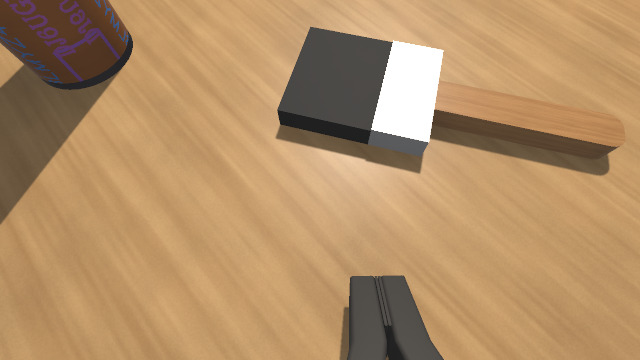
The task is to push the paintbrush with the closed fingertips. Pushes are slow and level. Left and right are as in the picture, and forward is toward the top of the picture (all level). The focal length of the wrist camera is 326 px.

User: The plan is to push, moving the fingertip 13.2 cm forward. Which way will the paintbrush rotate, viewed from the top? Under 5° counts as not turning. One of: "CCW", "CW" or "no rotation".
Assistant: CW
